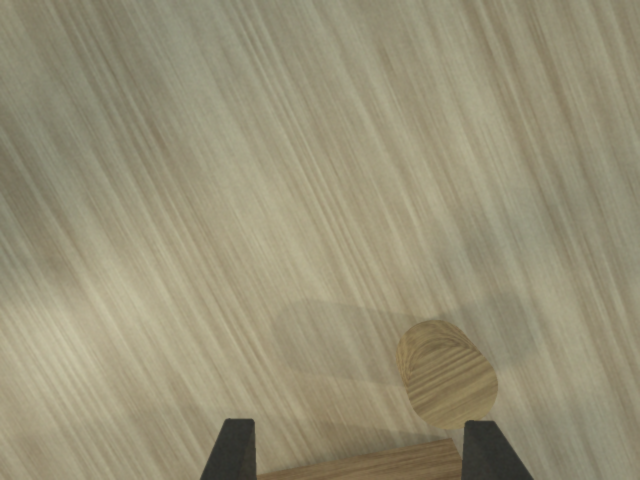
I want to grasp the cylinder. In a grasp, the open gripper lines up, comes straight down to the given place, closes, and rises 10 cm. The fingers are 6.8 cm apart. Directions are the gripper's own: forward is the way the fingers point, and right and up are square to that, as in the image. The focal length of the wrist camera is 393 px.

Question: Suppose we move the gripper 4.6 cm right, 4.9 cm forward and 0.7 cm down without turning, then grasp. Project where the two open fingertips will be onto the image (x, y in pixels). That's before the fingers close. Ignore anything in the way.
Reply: (377, 392) and (528, 393)

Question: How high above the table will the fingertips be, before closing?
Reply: 4.0 cm

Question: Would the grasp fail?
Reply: Yes

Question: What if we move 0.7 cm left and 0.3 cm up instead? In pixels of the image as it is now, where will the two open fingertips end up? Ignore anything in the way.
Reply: (235, 444) and (441, 446)

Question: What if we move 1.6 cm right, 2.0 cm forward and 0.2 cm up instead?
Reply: (306, 409) and (486, 411)

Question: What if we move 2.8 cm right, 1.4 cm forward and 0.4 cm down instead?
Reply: (340, 437) and (526, 438)
